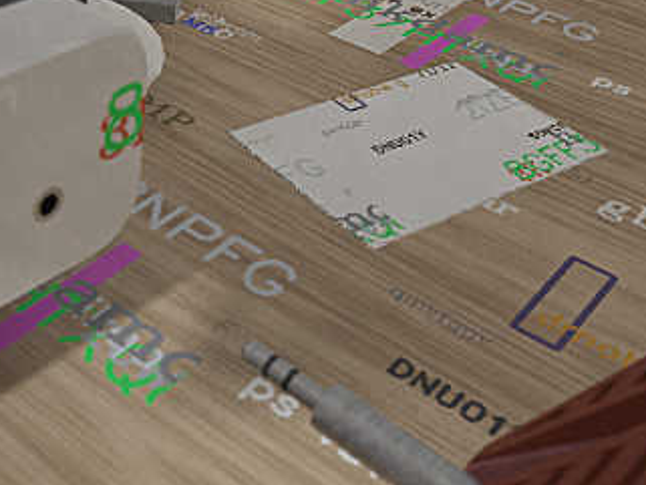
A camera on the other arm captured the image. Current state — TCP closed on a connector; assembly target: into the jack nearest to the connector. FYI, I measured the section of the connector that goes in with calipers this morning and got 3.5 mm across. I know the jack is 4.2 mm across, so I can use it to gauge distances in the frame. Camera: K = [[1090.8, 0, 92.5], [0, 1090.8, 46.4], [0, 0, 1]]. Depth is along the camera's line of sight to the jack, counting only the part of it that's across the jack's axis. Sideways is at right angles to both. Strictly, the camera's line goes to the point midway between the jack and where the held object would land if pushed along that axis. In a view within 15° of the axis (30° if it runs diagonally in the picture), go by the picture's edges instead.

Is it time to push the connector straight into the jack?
Yes. It's lined up and straight, so guide it straight in.
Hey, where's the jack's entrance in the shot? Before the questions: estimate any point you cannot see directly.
(48, 204)
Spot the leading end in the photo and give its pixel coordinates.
(246, 348)
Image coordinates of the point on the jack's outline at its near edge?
(42, 200)
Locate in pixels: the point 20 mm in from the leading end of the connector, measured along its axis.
(364, 433)
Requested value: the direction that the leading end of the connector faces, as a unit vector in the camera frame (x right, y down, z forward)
[-0.68, -0.38, 0.63]
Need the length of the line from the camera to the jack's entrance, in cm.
18.4 cm
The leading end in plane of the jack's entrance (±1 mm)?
No
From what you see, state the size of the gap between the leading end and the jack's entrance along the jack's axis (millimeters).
43 mm
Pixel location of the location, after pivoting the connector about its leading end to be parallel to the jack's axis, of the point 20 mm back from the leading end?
(363, 433)
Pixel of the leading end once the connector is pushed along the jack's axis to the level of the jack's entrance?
(48, 205)
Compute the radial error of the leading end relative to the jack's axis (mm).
0 mm
